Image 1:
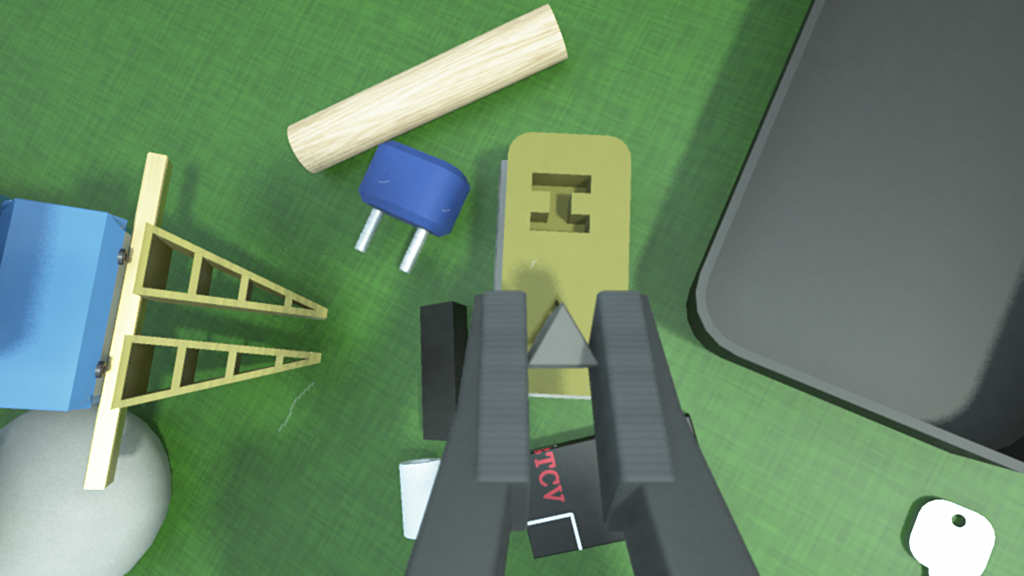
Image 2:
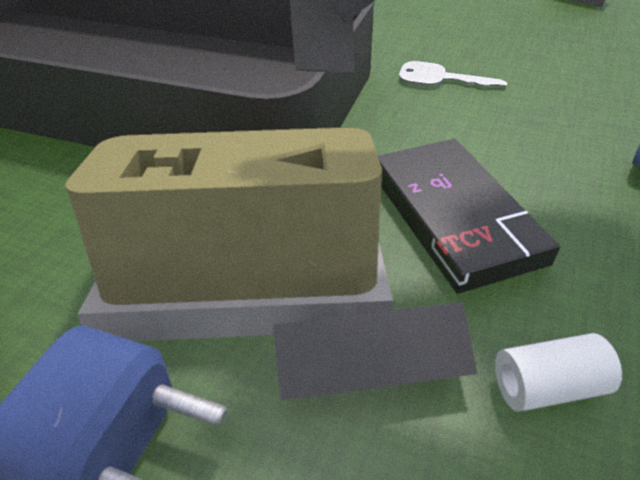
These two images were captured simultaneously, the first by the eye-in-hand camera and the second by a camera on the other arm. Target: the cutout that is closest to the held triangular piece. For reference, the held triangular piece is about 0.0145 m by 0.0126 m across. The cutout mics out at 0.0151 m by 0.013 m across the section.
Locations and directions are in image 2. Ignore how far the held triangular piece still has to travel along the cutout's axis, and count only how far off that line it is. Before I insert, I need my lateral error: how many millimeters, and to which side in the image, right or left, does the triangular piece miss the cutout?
7 mm, right
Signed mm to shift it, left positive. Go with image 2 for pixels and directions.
7 mm
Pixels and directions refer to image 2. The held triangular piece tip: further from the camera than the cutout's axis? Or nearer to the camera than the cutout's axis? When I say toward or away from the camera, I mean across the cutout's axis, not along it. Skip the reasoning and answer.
nearer
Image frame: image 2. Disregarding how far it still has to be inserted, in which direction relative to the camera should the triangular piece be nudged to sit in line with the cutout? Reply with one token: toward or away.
away
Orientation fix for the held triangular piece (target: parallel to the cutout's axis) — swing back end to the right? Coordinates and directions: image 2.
yes
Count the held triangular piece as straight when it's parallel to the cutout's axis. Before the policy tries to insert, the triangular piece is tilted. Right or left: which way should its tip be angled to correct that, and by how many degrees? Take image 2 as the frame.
Left, 2 degrees
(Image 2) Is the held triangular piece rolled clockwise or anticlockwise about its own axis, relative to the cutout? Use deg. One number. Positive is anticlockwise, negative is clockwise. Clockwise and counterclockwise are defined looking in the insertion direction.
3
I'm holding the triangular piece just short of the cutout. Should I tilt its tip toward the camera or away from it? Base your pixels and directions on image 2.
Away from the camera.
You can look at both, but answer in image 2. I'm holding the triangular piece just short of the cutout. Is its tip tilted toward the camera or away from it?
Toward the camera.
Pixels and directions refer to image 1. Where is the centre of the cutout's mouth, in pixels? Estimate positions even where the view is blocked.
(555, 328)
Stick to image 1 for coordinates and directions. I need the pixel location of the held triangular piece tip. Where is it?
(548, 351)
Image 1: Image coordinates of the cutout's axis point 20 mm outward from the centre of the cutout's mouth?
(561, 324)
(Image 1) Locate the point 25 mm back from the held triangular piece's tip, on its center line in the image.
(560, 345)
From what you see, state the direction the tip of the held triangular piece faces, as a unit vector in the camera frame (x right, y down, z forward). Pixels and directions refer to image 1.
[-0.03, 0.15, 0.99]
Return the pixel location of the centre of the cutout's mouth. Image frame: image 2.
(305, 156)
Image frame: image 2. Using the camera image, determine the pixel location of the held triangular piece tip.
(331, 68)
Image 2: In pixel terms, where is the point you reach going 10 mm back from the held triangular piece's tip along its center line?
(329, 21)
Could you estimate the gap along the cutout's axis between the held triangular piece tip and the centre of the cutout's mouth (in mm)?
23 mm
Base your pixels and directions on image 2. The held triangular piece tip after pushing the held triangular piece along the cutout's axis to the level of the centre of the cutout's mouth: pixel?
(333, 160)
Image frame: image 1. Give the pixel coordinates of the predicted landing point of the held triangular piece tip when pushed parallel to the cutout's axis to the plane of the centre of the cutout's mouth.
(543, 352)
